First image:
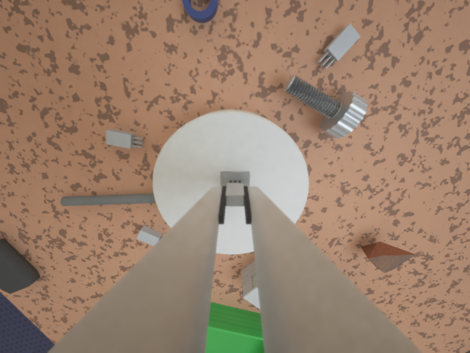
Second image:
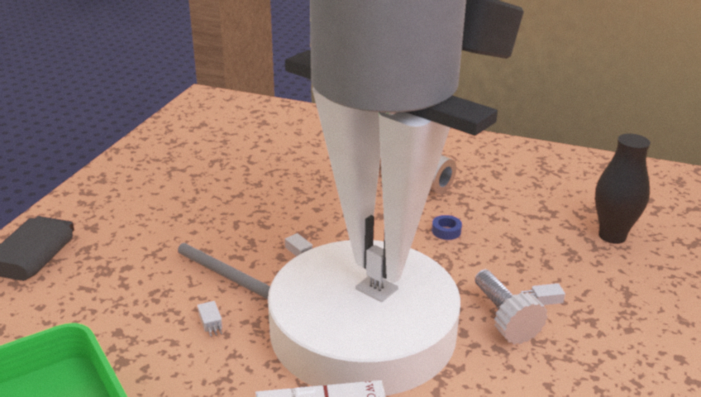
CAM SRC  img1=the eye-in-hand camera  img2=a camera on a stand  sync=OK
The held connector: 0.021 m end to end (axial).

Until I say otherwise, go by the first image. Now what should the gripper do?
It's lined up and straight, so push it straight in.
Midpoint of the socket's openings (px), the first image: x=235, y=183
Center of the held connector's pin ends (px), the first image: x=235, y=183
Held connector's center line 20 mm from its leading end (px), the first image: x=234, y=199
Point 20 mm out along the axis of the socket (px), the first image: x=235, y=199
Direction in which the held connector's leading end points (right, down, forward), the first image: [0.00, -0.35, 0.94]
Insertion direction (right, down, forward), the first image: [0.00, -0.35, 0.93]
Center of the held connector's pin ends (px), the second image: x=376, y=286
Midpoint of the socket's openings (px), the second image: x=376, y=286
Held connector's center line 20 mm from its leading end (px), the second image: x=378, y=252
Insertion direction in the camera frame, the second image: [-0.01, 0.85, 0.52]
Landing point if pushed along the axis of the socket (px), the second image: x=376, y=286
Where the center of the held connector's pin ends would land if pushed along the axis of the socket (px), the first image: x=235, y=183
